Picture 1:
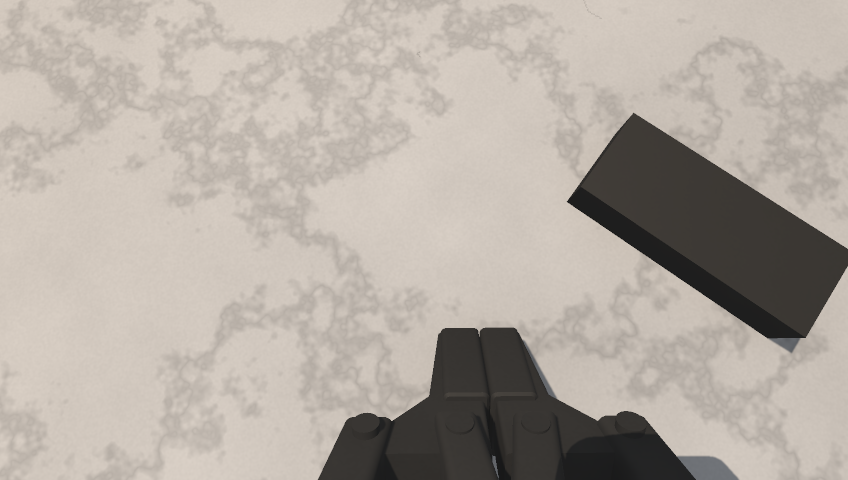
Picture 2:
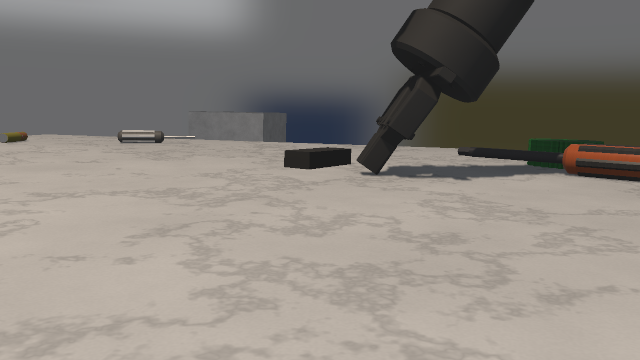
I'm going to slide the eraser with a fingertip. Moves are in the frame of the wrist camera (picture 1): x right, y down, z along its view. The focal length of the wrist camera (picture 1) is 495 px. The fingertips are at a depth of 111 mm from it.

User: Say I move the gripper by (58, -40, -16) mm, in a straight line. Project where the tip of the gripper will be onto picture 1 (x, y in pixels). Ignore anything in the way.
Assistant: (788, 169)

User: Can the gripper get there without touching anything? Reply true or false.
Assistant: true

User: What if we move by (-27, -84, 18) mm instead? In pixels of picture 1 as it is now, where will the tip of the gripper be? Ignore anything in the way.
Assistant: (368, 17)
